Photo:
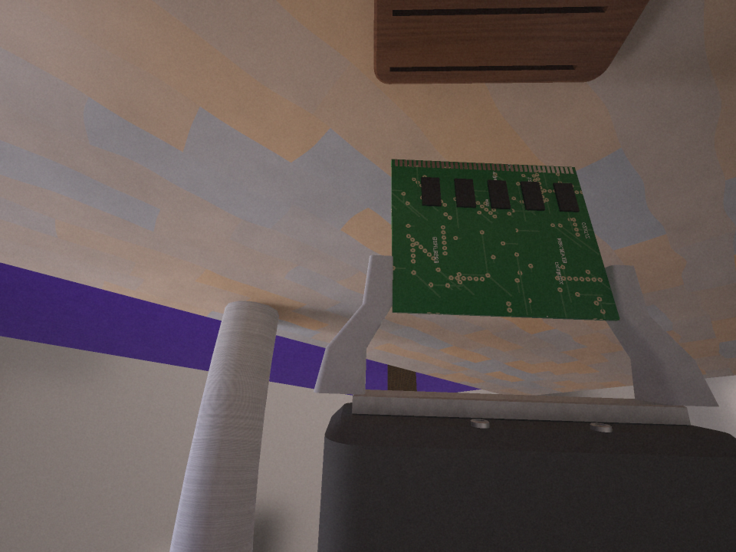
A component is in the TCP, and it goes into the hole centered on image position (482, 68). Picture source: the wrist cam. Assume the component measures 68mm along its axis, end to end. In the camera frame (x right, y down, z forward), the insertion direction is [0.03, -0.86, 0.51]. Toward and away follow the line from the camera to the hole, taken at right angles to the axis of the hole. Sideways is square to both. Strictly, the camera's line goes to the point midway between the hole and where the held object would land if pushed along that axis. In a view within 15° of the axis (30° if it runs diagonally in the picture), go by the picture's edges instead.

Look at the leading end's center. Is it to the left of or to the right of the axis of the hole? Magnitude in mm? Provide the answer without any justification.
Left, 9.5 mm
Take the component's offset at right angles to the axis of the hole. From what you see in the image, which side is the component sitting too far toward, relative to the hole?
The left
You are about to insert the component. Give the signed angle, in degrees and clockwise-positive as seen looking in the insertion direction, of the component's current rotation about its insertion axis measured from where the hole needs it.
+3°
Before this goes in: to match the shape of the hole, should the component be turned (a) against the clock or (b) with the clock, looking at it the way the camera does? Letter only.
a
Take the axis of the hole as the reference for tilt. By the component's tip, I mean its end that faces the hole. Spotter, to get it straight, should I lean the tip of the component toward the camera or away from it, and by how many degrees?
Away from the camera, 6°
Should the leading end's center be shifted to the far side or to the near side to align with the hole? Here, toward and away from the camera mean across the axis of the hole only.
Near side
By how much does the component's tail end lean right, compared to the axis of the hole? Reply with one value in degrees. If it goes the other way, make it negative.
-4
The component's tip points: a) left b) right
b
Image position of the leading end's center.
[482, 164]
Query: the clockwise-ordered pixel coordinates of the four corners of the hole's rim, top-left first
[393, 67], [573, 65], [571, 69], [393, 71]
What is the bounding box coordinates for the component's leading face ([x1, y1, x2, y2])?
[395, 158, 570, 169]
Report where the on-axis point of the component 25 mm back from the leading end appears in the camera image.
[490, 212]
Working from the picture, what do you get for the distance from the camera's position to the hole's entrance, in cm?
17.1 cm
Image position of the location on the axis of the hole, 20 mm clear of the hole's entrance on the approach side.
[490, 94]
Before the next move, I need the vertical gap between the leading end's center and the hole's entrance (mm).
36.1 mm
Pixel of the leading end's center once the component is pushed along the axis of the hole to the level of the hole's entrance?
[470, 113]
